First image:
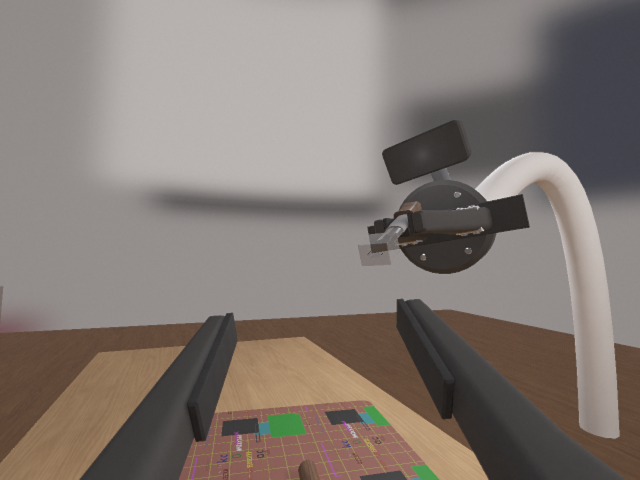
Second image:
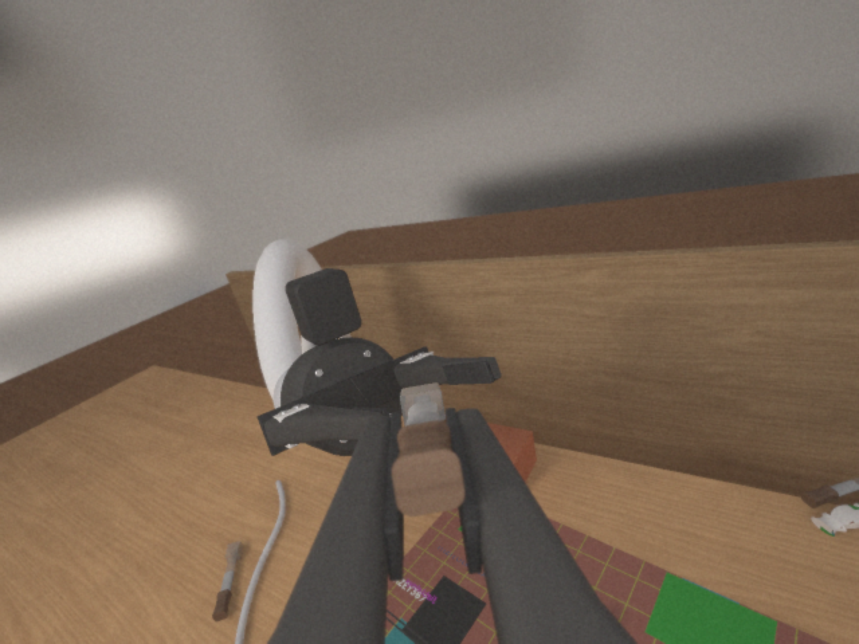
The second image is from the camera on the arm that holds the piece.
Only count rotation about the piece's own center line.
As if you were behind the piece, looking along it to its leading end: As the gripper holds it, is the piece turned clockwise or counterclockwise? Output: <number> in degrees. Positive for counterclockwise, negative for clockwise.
5
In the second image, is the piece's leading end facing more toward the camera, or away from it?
Away
